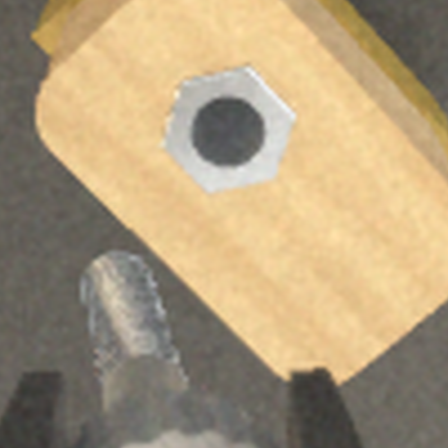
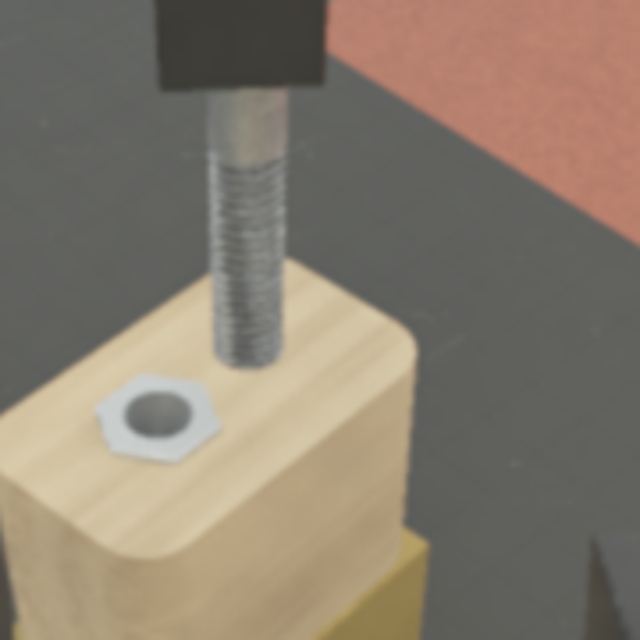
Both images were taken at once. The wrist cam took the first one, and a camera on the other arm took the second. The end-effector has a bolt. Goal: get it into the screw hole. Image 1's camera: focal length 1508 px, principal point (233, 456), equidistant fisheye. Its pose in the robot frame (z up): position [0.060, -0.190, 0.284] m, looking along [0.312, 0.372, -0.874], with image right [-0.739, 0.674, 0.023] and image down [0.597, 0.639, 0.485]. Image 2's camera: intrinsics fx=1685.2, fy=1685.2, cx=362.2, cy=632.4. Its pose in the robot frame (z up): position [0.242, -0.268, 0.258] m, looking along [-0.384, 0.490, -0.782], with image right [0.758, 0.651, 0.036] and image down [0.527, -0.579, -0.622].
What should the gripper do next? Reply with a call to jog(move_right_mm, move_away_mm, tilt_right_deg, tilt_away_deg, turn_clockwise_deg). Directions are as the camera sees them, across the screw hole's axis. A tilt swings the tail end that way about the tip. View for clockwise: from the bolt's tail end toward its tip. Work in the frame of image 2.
jog(-13.6, 15.1, -1, -9, 0)
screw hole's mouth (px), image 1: (228, 132)
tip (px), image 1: (116, 284)
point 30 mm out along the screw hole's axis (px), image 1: (232, 200)
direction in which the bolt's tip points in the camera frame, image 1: [-0.17, -0.50, 0.85]
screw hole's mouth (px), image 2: (158, 414)
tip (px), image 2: (248, 353)
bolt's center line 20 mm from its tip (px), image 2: (247, 223)
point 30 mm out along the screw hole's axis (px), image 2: (145, 260)
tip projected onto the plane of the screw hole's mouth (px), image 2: (251, 481)
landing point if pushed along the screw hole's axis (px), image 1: (124, 218)
